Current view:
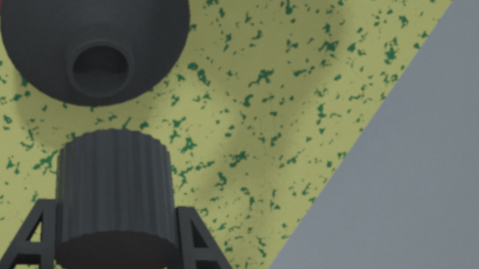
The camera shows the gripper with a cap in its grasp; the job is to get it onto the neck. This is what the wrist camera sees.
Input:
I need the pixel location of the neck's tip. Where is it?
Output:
(100, 70)
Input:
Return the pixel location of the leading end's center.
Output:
(113, 161)
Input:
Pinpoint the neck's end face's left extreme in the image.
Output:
(68, 74)
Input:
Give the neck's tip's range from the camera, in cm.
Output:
17.2 cm
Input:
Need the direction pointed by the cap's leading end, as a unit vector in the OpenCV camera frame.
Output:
[-0.02, -0.84, 0.54]
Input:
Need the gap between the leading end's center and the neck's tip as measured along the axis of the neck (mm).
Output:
48.1
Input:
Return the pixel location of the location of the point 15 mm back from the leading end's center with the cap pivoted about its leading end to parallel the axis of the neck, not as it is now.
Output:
(118, 204)
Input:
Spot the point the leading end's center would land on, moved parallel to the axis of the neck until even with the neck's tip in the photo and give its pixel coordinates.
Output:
(102, 60)
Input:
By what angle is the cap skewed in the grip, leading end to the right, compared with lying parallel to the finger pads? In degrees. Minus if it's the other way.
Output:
+1
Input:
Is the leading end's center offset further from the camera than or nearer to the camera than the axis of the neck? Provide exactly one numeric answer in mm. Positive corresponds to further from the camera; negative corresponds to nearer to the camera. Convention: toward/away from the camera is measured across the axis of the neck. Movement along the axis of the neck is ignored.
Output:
-3.5
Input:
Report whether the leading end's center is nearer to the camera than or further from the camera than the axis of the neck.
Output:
Nearer
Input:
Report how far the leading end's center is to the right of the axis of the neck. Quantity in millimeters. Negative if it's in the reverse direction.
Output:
+0.8
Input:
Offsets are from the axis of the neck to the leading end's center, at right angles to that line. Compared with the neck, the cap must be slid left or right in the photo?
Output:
Left
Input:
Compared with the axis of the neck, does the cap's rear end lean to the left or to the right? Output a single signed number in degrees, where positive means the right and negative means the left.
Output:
-5
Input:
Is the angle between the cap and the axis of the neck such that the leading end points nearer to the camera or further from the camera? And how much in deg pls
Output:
14 degrees nearer
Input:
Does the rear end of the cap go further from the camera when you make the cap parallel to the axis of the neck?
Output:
No
